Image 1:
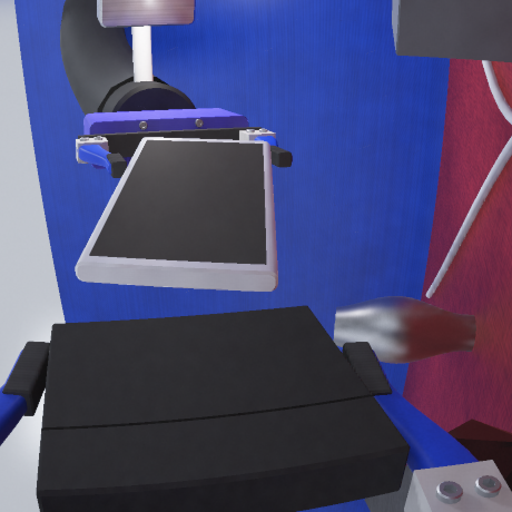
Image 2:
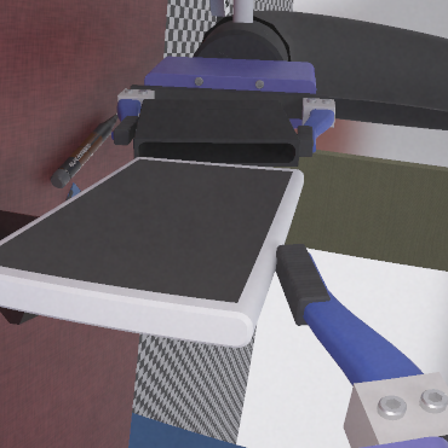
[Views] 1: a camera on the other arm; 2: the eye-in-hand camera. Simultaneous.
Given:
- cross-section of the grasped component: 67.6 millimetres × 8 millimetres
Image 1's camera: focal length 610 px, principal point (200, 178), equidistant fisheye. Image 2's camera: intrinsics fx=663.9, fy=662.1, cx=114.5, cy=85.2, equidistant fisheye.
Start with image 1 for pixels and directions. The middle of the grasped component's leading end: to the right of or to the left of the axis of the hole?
right

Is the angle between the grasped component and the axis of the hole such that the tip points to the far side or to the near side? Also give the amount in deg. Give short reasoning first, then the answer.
Tip at (174, 278)
50 mm back along its center line: (189, 212)
If it were straight, that would be at (159, 228)
The difference has a component of 8.1 px to the near side
At about 2.34 px/mm, that's 8.1 / 2.34 = 3.5 mm
Its back end leans asin(3.5 / 50) = 4° that way, so its tip points to the far side
Final answer: 4 degrees to the far side

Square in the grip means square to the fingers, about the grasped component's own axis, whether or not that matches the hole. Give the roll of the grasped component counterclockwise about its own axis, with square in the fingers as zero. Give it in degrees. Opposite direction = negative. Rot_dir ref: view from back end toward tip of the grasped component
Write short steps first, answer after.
Across its tip, its midline runs from (78, 272) to (274, 283)
Square in the fingers, that would run from (78, 270) to (274, 286)
So it's rolled about 2° clockwise
Final answer: -2

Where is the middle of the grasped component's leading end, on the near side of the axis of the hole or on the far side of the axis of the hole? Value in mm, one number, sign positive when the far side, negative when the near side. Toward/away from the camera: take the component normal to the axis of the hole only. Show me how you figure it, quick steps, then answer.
Image 1: tip at (174, 278), hole at (183, 335)
Image 2: tip at (216, 172), hole at (217, 152)
Let g be the gap along the axis, d the offset away from image 1's camera, and s the offset to the right in image 1
s ≈ 2.3 mm
In image 1 it looks 18.7 mm out along the axis: 0.51 g - 0.86 d + 0.01 s = 18.7
In image 2 it looks 7.6 mm out along the axis: 0.33 g + 0.87 d - 0.37 s = 7.6
Solving: g = 32.3 mm, d = -2.5 mm
Final answer: -2.5

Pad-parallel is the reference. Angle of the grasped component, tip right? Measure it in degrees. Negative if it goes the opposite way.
-19
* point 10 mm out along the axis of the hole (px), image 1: (178, 319)
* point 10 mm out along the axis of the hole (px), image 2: (218, 160)
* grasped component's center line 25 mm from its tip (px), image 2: (202, 188)
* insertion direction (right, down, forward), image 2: [0.10, -0.23, 0.97]
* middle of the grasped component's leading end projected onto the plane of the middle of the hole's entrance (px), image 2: (213, 146)
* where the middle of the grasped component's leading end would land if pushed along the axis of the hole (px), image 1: (189, 325)

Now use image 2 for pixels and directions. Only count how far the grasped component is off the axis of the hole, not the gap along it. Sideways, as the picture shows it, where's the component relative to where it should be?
Too far left

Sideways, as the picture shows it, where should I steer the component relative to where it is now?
Further right

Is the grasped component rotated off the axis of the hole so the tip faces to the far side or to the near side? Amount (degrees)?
10 degrees to the far side

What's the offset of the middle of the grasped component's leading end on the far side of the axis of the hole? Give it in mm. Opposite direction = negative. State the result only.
-3.4

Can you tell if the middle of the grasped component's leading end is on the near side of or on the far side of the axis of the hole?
near side
